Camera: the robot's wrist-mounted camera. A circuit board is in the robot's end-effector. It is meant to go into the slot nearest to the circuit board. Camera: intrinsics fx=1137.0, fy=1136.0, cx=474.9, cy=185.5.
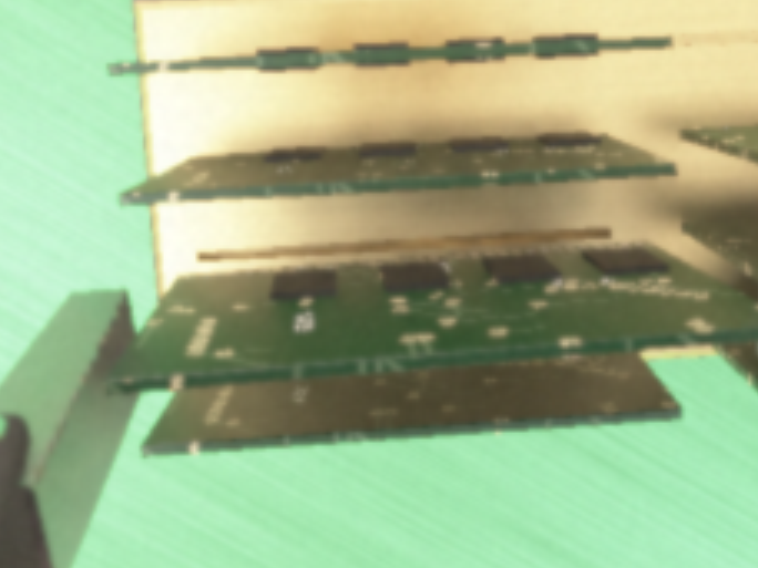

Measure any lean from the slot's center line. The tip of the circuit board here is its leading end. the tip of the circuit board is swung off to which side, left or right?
left
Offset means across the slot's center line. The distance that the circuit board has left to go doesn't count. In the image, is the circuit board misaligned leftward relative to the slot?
No
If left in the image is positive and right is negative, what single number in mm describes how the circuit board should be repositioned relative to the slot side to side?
+2 mm
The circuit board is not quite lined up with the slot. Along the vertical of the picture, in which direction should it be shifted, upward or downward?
Downward
